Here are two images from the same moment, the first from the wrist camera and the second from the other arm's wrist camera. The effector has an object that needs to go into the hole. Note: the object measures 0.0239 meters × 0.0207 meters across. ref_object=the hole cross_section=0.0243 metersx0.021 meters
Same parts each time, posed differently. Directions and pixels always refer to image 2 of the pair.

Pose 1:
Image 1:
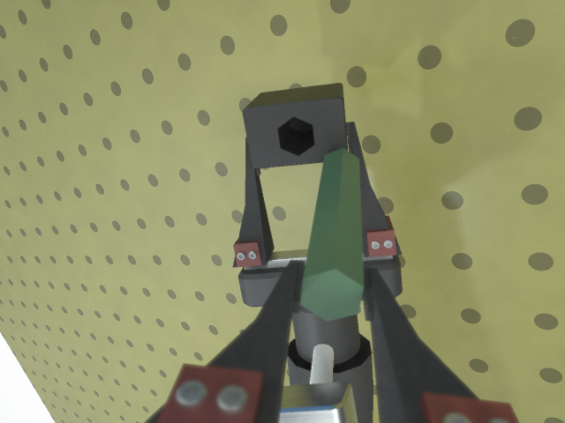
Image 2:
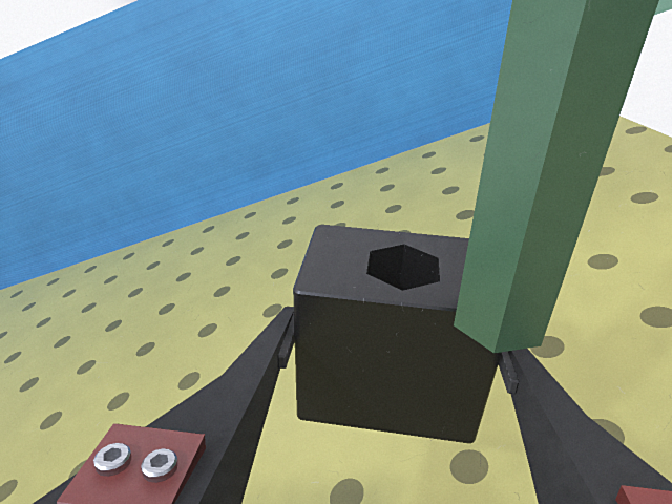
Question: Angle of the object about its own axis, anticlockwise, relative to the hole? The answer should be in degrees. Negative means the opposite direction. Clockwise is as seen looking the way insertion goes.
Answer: -12
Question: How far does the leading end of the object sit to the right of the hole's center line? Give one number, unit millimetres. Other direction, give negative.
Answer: 27.5
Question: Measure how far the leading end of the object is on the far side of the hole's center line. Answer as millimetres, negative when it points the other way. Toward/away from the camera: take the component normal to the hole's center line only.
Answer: -16.4
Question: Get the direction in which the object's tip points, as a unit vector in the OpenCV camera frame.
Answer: [0.01, 0.81, 0.58]
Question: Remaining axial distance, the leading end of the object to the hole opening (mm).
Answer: 0.8 mm

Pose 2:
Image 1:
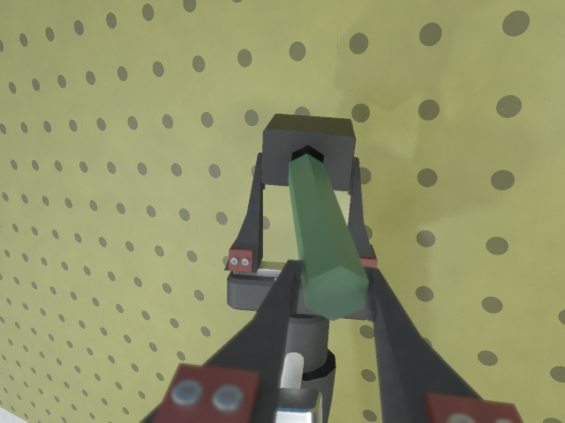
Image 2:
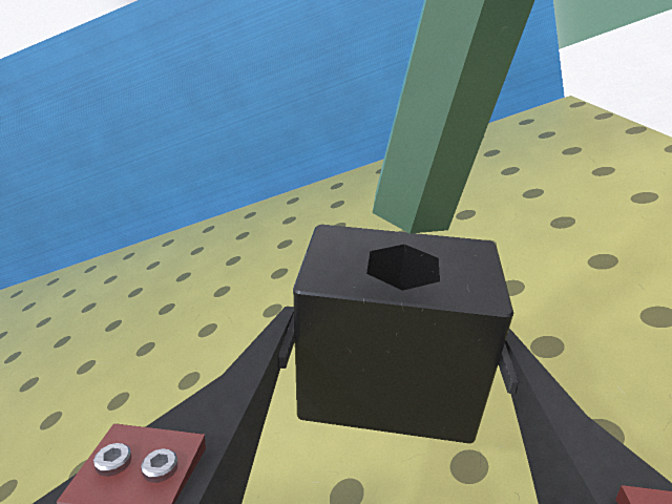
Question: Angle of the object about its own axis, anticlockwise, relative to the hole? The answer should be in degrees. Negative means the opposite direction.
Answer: 0
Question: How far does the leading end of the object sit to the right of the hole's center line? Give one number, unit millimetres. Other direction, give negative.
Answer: 0.0
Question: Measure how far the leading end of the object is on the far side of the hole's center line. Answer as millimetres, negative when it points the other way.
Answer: -0.1
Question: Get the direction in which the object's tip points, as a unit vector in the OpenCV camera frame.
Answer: [-0.17, 0.80, 0.58]
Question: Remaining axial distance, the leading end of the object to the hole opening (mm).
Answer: 18.7 mm
